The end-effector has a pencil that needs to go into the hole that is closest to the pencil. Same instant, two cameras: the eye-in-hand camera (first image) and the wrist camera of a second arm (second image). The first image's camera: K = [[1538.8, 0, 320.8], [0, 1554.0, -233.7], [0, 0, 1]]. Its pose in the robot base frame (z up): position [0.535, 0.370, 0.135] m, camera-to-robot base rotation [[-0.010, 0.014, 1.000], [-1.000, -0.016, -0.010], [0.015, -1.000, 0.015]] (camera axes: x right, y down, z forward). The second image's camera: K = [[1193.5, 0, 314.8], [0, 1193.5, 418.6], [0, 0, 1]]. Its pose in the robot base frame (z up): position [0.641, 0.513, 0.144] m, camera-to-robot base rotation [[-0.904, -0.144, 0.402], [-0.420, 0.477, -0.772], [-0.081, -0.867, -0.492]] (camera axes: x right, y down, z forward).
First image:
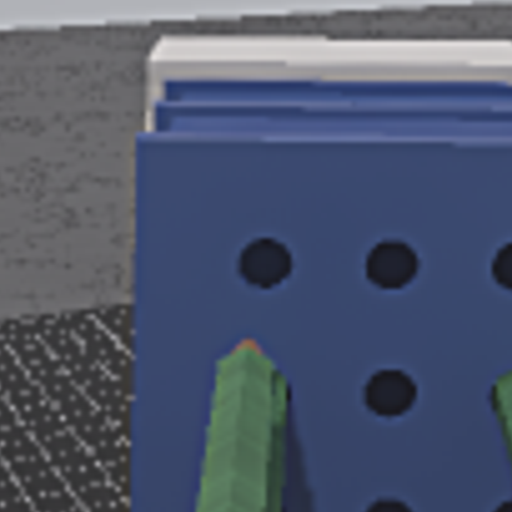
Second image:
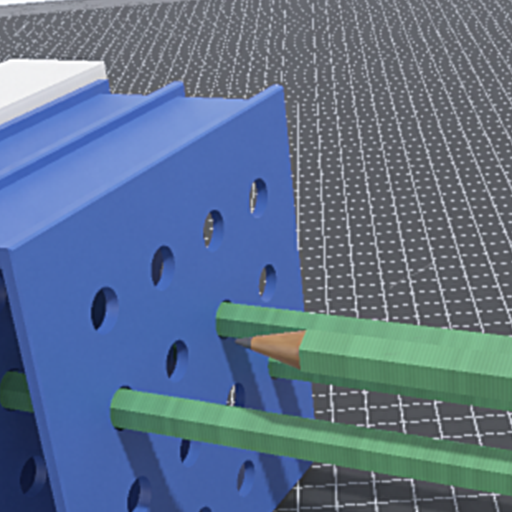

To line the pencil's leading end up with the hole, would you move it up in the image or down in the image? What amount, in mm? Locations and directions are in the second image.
Up, 2 mm
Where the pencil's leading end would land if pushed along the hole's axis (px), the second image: [102, 323]
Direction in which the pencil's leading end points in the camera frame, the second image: [-0.90, -0.14, 0.40]
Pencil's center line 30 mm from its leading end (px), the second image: [426, 366]
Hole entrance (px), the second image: [104, 310]
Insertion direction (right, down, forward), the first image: [-0.01, 0.01, 1.00]
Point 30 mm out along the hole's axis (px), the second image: [275, 332]
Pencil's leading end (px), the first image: [249, 340]
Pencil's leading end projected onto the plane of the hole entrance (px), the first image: [255, 278]
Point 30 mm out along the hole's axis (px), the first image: [258, 344]
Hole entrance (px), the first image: [265, 265]
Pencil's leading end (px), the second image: [236, 341]
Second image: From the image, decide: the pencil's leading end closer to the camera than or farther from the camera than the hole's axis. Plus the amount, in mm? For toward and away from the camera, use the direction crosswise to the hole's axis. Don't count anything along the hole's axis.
0 mm
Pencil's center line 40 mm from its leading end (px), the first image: [234, 488]
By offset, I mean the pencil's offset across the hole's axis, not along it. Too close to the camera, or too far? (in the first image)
Too far.
